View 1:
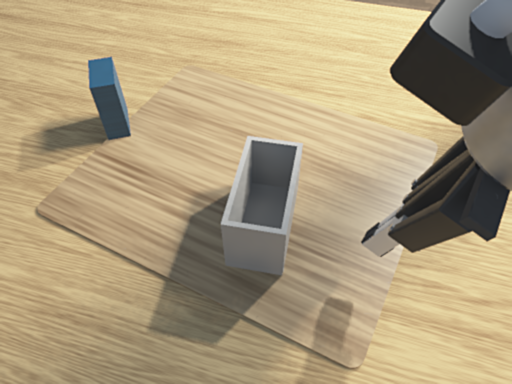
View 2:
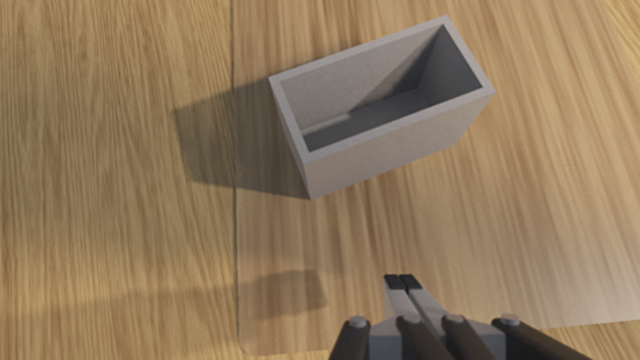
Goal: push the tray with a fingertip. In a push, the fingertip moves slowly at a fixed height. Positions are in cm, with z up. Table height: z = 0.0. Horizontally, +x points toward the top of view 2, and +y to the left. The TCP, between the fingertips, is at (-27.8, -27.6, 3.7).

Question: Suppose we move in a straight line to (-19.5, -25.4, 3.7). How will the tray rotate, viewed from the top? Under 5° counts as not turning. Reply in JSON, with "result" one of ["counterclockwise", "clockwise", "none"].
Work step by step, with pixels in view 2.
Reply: The push goes from (398, 295) to (341, 119).
In view 2, it goes mostly up.
The center of mass is at (372, 118). Projected to the push's height, it's at (375, 107).
The push's line passes left of the center of mass.
Pushing up, left of the center of mass, turns it clockwise.
Answer: {"result": "clockwise"}

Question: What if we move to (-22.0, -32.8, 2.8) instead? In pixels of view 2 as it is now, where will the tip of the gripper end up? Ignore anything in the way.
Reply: (493, 170)
